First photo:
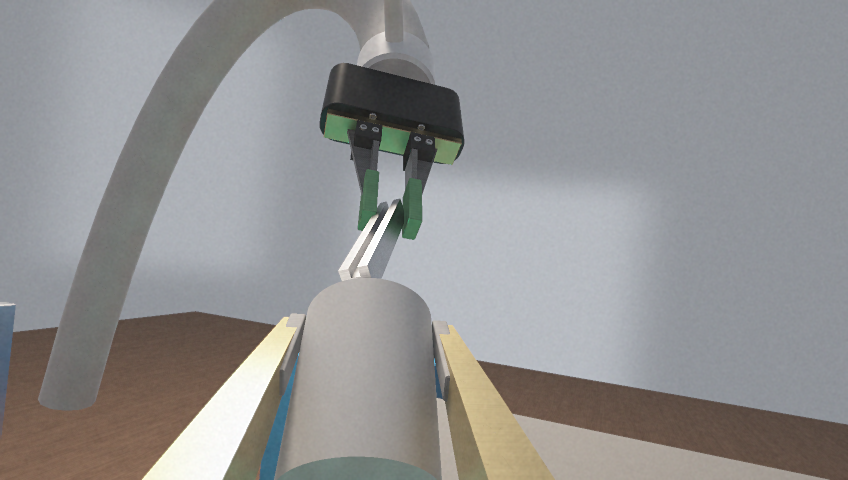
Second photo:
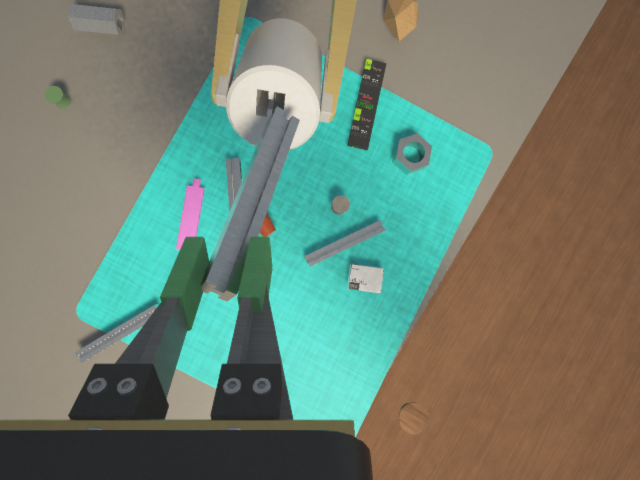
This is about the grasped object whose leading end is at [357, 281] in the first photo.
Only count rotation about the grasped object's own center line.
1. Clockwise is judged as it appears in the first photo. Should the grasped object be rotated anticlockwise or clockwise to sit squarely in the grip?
clockwise
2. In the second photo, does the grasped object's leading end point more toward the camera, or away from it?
away
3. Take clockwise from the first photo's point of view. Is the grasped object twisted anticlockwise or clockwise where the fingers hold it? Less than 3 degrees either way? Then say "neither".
anticlockwise
